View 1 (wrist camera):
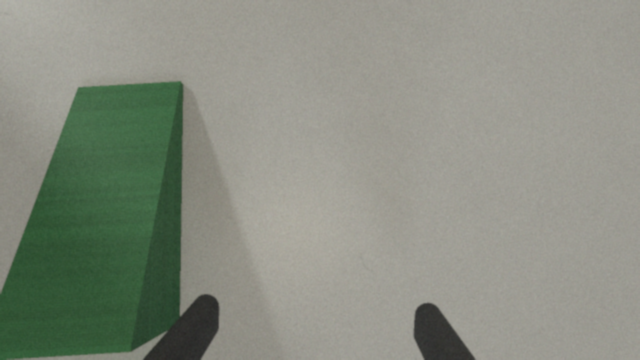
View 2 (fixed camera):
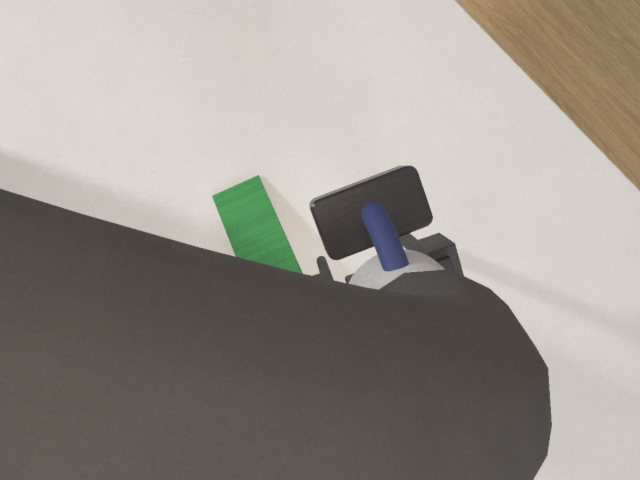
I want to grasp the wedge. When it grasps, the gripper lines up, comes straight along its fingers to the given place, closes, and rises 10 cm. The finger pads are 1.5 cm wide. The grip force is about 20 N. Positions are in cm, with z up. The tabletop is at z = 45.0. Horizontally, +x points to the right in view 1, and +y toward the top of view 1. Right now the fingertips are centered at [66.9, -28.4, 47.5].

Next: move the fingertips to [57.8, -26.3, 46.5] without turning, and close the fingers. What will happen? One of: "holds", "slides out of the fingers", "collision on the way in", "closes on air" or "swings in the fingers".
collision on the way in

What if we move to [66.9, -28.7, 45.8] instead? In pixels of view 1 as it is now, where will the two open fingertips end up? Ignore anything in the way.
[232, 313] and [401, 319]

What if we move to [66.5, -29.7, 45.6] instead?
[221, 339] and [389, 346]
